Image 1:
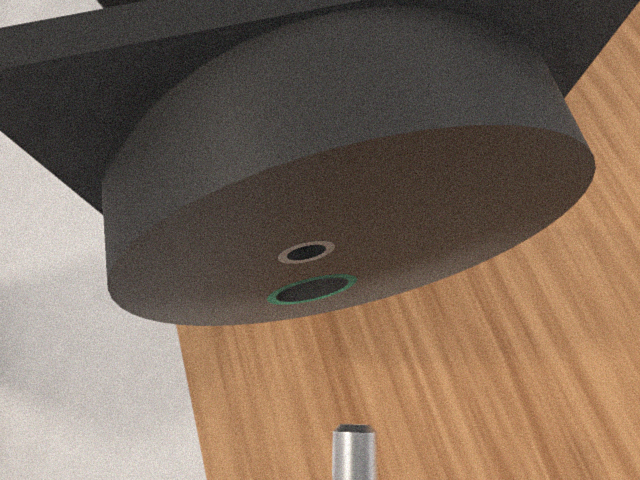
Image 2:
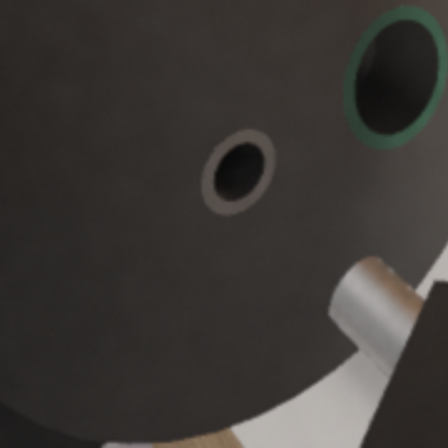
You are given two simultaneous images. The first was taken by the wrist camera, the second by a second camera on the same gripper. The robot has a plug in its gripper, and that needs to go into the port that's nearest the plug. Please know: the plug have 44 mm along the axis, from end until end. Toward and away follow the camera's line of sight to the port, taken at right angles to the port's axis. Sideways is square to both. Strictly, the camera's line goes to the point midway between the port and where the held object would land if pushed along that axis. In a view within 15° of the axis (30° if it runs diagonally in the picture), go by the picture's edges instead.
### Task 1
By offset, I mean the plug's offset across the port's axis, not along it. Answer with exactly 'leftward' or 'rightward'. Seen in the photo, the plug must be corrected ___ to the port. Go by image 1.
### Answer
leftward
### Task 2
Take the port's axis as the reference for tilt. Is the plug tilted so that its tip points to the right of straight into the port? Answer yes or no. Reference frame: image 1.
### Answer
yes
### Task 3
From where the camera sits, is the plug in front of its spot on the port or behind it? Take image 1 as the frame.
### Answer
in front
